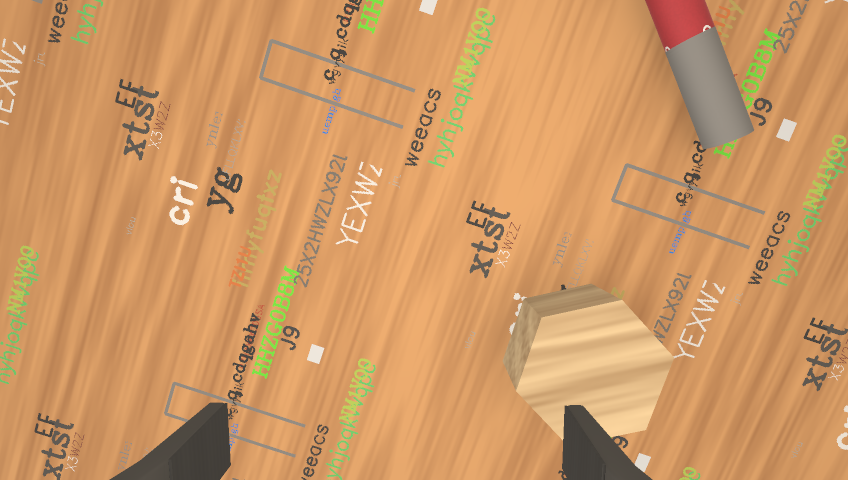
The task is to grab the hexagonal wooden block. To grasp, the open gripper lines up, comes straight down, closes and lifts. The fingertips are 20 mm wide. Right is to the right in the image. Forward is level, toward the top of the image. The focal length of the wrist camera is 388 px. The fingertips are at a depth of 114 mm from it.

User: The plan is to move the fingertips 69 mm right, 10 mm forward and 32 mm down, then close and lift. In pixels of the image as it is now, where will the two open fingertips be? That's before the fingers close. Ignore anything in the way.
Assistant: (455, 359) and (720, 360)

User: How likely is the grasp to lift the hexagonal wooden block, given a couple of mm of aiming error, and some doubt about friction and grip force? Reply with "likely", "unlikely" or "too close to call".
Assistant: likely

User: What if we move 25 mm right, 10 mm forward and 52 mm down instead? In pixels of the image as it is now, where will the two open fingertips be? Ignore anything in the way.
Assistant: (348, 339) and (581, 340)
